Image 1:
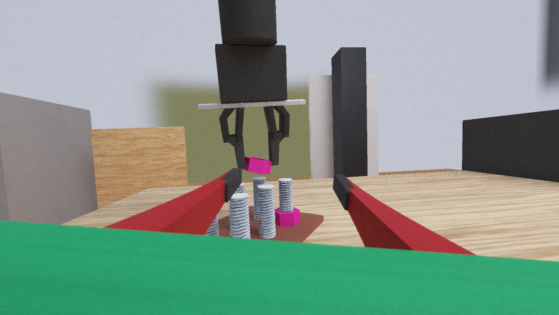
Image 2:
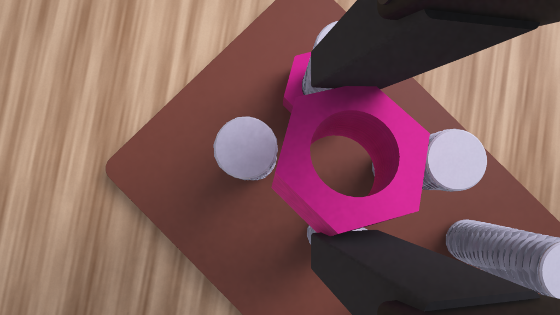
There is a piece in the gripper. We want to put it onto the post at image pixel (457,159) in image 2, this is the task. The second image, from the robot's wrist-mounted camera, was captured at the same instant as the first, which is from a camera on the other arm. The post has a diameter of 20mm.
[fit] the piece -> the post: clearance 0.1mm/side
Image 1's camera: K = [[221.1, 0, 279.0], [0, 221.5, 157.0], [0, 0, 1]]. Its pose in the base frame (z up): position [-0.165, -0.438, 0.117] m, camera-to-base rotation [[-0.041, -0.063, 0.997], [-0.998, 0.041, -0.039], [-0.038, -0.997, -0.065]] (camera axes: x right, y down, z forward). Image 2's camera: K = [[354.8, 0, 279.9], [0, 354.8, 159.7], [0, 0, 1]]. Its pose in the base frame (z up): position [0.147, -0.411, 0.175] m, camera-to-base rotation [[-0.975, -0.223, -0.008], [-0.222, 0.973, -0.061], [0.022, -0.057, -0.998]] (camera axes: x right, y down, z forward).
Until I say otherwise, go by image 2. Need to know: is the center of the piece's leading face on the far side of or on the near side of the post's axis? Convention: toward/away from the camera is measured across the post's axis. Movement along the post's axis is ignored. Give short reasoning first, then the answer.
Image 2: leading end at (337, 170), post at (457, 159)
Image 1: leading end at (256, 171), post at (265, 185)
Let g be the gap along the axis, d the offset away from image 2's camera, and s the offset downward in image 2
s ≈ -0.9 mm
In image 2 it looks -28.9 mm out along the axis: 0.47 g + 0.88 d + 0.01 s = -28.9
In image 1 it looks 19.7 mm out along the axis: 0.98 g - 0.18 d - 0.06 s = 19.7
Solving: g = 12.8 mm, d = -39.6 mm
Answer: Near side

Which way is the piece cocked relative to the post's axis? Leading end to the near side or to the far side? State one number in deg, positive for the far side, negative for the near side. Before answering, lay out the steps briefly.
Leading end at (337, 170)
10 mm back along its center line: (347, 160)
If it were straight, that would be at (345, 169)
The difference has a component of 3.3 px to the far side
At about 4.12 px/mm, that's 3.3 / 4.12 = 0.8 mm
Its back end leans asin(0.8 / 10) = 5° that way, so its leading end points to the near side
Answer: -5

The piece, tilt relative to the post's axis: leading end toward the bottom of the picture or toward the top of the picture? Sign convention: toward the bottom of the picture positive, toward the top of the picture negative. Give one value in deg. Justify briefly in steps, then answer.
Leading end at (337, 170)
10 mm back along its center line: (347, 160)
If it were straight, that would be at (345, 169)
The difference has a component of 8.8 px toward the top of the picture
At about 4.15 px/mm, that's 8.8 / 4.15 = 2.1 mm
Its back end leans asin(2.1 / 10) = 12° that way, so its leading end points toward the bottom of the picture
Answer: 12
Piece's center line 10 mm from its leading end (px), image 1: (257, 164)
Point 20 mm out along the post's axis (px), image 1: (264, 168)
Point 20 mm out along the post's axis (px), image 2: (498, 155)
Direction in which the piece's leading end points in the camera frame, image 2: [-0.07, 0.28, 0.96]
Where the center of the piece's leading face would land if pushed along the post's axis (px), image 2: (330, 172)
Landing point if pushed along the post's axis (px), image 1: (256, 181)
